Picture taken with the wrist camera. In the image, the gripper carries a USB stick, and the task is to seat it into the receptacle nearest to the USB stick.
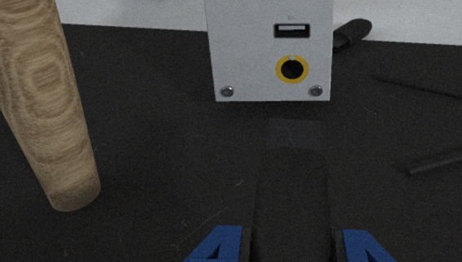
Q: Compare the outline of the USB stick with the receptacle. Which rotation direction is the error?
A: Clockwise
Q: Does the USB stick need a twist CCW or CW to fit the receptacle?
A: It needs a 4.0° twist CCW.
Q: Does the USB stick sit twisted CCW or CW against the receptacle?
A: It sits twisted 4.0° CW.
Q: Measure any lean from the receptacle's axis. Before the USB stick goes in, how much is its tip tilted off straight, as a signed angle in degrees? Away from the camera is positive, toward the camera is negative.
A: -2.0°
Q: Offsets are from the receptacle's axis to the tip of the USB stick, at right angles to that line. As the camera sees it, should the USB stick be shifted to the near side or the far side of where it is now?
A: the far side
